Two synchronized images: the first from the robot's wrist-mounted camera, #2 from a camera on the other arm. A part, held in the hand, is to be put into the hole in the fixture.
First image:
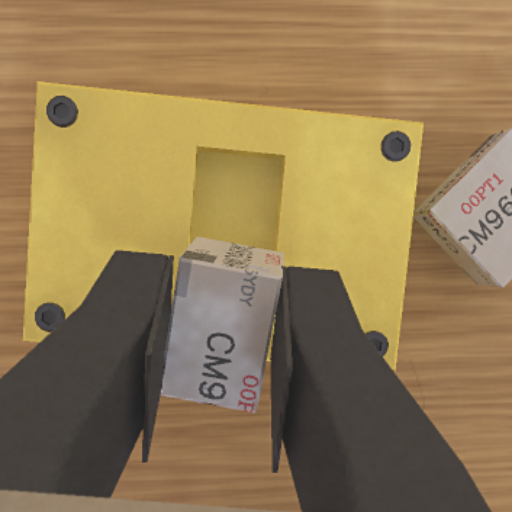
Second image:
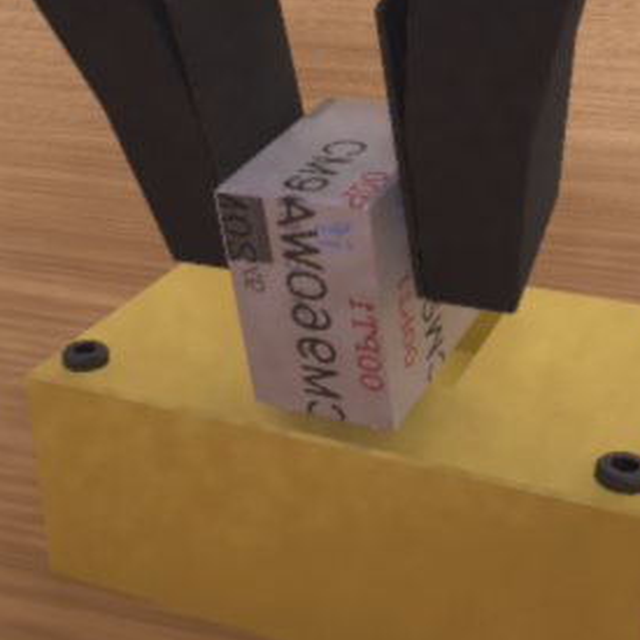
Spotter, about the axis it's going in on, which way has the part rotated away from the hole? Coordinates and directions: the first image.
Clockwise

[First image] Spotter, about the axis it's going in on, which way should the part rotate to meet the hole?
Counterclockwise

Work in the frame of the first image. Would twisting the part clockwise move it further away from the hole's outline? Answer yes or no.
Yes

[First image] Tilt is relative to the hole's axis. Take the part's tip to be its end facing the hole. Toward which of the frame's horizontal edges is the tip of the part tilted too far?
Toward the top edge

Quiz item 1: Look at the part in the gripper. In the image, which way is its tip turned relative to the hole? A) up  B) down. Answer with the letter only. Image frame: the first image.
A

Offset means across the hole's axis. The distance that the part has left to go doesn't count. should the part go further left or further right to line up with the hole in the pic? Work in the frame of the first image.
further right

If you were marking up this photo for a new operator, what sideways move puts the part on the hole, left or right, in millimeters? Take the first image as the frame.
Right, 1.3 mm

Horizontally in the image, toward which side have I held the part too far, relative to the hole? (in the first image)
The left.

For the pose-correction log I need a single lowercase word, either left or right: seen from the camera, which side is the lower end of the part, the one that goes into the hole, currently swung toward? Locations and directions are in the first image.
right

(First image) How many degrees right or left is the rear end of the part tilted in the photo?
5° left.

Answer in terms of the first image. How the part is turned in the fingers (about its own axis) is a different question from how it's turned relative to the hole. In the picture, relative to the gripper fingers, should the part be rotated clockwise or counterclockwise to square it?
It should be rotated counterclockwise.

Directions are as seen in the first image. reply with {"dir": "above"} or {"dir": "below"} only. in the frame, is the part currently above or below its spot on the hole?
{"dir": "below"}
